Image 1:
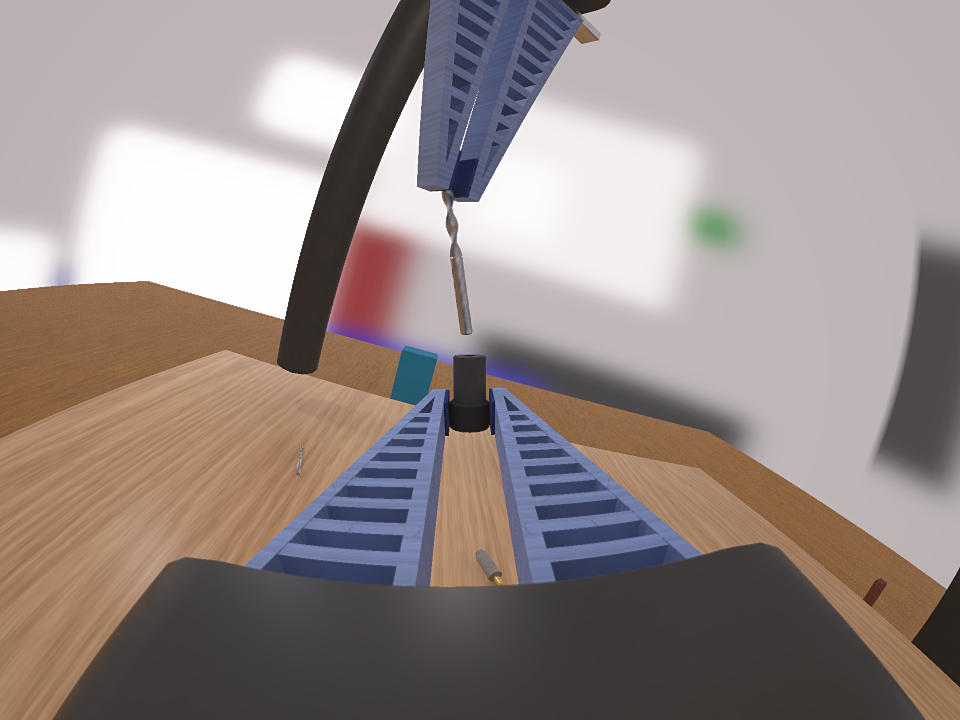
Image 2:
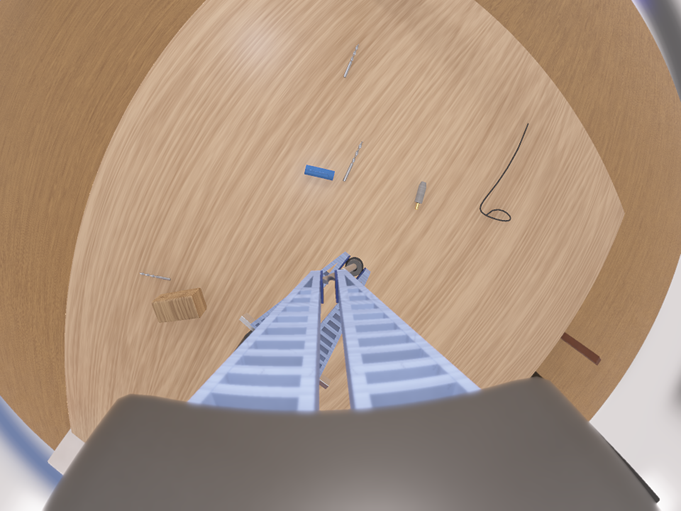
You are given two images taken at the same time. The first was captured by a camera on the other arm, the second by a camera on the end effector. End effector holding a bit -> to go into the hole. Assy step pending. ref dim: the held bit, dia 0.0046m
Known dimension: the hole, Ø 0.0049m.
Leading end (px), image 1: [466, 334]
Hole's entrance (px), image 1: [469, 355]
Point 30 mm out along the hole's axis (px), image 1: [470, 275]
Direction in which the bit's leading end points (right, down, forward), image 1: [0.13, 0.96, 0.27]
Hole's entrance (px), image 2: [353, 268]
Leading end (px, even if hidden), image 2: [353, 266]
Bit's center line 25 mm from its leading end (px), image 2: [344, 271]
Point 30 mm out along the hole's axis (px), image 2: [353, 271]
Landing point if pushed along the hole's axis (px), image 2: [353, 265]
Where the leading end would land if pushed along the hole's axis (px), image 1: [466, 355]

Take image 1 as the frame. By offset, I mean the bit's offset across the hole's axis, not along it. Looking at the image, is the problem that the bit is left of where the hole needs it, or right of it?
It's left of it.

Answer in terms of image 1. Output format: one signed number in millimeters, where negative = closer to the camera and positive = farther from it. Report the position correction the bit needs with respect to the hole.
-1

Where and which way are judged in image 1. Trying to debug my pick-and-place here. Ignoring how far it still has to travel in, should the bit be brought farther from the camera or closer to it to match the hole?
Closer

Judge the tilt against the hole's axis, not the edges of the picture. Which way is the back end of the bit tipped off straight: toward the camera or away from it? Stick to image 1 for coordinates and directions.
The back end is tipped toward the camera.

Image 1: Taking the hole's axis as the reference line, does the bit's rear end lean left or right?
Left

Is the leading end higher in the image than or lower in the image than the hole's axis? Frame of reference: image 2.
Higher

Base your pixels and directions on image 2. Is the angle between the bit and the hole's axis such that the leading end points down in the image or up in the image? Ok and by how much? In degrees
3° up

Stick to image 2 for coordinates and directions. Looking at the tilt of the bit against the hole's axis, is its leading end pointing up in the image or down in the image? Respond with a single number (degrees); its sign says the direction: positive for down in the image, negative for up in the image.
-3
